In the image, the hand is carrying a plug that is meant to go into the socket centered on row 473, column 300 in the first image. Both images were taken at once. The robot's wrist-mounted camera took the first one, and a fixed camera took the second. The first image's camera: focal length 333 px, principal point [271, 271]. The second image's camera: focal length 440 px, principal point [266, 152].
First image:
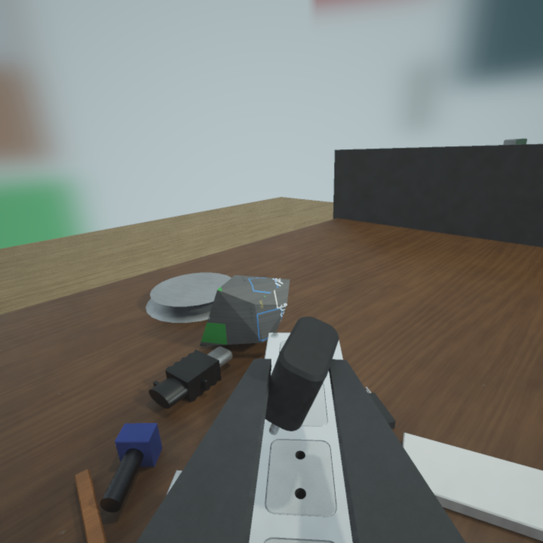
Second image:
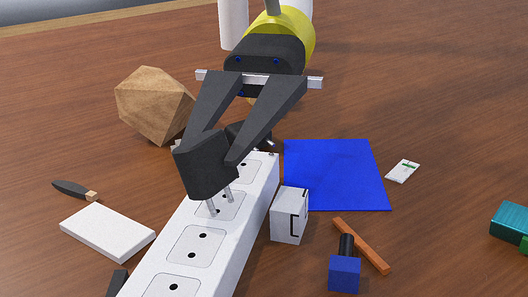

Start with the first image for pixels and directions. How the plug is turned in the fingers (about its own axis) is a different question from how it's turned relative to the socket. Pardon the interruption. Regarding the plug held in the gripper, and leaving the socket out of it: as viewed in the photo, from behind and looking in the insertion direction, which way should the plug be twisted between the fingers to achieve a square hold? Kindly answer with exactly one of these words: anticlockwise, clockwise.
anticlockwise

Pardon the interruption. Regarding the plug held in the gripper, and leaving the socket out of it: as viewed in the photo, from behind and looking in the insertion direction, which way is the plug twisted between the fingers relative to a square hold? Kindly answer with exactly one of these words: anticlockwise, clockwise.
clockwise

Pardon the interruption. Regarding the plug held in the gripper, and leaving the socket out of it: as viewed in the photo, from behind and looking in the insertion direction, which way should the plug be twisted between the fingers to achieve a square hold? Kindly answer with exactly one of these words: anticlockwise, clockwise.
anticlockwise

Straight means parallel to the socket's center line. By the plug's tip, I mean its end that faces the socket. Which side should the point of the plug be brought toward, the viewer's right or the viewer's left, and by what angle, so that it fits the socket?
The viewer's right, 18°

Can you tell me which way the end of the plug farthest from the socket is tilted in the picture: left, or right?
Right

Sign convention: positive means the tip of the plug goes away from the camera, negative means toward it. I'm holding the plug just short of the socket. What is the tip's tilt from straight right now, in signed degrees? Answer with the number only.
10

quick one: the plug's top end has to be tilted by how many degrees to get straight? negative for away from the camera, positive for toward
-10°

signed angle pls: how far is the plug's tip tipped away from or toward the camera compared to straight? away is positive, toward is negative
+10°

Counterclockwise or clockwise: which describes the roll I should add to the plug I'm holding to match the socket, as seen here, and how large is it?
Counterclockwise, 16°.

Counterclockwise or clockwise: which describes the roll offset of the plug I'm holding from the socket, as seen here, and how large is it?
Clockwise, 16°.

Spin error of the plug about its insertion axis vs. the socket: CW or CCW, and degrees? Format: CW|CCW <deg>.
CW 16

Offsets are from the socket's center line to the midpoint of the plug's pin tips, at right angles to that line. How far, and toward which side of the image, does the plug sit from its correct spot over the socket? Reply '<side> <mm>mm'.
left 9.0mm

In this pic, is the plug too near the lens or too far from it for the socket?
Too far
